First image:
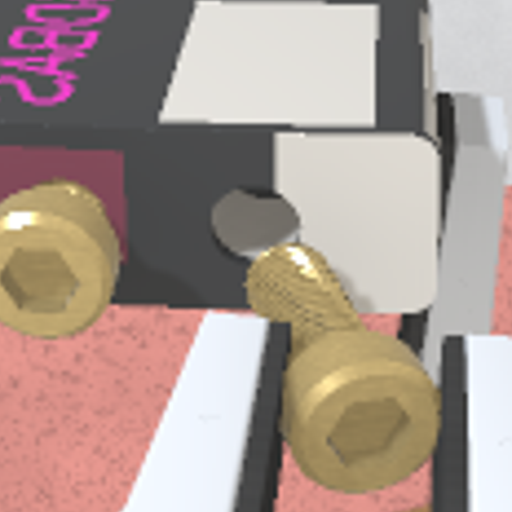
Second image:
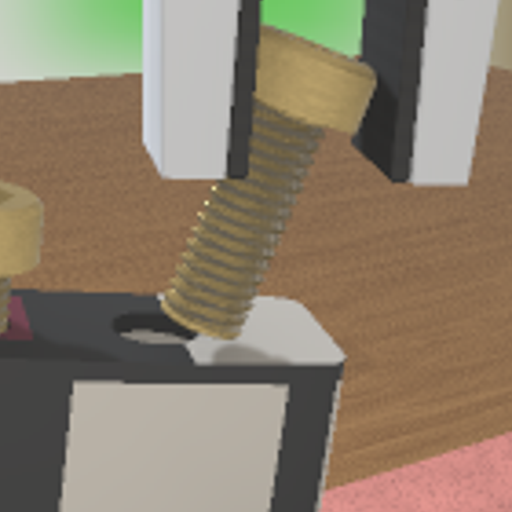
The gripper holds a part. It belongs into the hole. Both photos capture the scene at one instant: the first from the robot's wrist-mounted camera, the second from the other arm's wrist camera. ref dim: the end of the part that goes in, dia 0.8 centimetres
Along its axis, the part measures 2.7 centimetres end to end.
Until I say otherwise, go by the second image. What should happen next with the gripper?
Swing the part's rear end 16° left and 4° to the near side, pivoting on its tip. Shift the part 4 mm left and 3 mm to the far side. Then slide it straight in.
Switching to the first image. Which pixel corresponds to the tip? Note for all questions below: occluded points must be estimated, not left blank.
x=287, y=279
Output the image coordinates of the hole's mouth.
x=255, y=227
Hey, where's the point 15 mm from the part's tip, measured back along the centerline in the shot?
x=330, y=360
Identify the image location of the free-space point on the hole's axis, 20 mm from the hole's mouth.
x=237, y=336
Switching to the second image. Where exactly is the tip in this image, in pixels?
x=199, y=321
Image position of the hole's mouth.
x=155, y=327
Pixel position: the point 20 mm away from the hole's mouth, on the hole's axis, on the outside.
x=178, y=117
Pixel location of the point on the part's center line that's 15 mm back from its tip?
x=264, y=169
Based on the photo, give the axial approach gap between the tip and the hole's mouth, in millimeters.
2
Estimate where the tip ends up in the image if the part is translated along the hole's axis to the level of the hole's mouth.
x=196, y=344
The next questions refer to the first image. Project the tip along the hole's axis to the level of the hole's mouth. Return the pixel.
x=288, y=268
